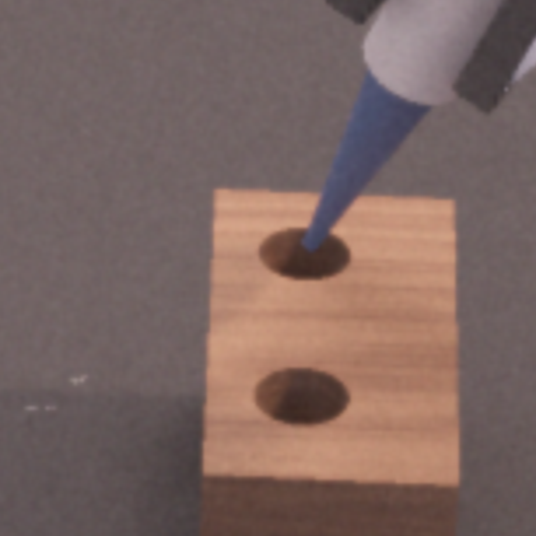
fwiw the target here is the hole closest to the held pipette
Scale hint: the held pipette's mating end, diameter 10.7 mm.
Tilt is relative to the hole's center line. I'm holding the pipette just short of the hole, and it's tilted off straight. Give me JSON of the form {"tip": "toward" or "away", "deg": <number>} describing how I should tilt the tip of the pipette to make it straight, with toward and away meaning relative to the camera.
{"tip": "toward", "deg": 9}
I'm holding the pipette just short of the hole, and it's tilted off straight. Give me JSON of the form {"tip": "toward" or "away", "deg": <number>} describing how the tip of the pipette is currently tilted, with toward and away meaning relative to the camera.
{"tip": "away", "deg": 9}
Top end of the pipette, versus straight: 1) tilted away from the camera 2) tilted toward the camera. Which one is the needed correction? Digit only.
1
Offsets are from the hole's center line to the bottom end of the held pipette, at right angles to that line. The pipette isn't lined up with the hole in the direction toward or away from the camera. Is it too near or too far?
Too far
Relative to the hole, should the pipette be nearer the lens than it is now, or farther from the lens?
Nearer
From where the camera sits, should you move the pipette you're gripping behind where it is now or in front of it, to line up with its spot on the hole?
In front
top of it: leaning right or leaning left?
right
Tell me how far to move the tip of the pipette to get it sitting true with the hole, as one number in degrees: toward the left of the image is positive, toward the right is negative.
-20°
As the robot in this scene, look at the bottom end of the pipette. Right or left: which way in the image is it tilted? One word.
left
